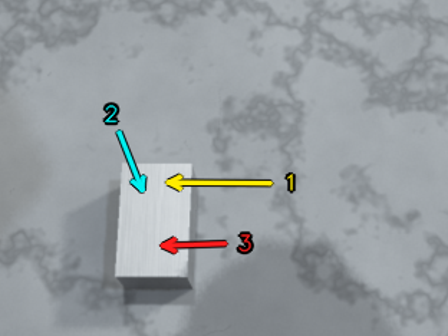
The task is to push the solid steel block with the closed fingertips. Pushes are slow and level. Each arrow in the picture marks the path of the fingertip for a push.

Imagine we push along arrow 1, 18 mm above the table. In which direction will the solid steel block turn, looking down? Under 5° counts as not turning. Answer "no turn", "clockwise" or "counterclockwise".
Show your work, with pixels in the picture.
The push goes from (270, 183) to (168, 182).
In the picture, it goes mostly left.
The center of mass is at (158, 226).
The push's line passes above the center of mass.
Pushing left, above the center of mass, turns it counterclockwise.
Answer: counterclockwise
